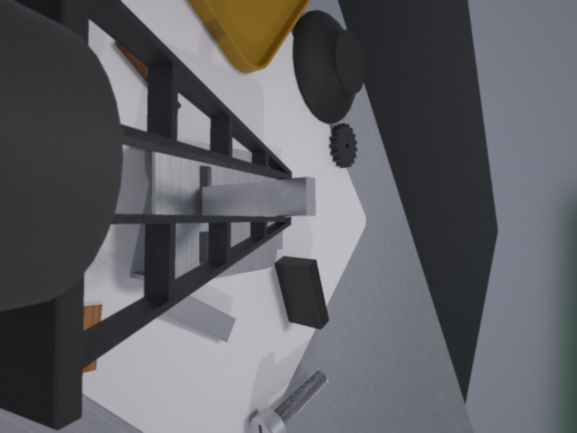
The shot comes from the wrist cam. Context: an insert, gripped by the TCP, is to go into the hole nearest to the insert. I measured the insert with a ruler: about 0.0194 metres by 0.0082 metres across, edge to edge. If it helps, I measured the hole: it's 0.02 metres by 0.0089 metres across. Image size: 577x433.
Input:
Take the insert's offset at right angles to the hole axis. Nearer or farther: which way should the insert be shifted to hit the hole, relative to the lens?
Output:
Farther

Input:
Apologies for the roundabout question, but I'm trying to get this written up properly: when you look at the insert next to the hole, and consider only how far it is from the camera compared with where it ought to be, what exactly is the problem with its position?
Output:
It's too close to the camera

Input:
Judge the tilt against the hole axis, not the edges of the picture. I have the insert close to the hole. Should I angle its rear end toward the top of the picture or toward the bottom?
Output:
Bottom

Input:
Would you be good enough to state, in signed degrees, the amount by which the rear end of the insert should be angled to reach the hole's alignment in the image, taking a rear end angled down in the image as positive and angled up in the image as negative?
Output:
+2°

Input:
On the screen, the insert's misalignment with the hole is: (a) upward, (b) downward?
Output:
(b) downward
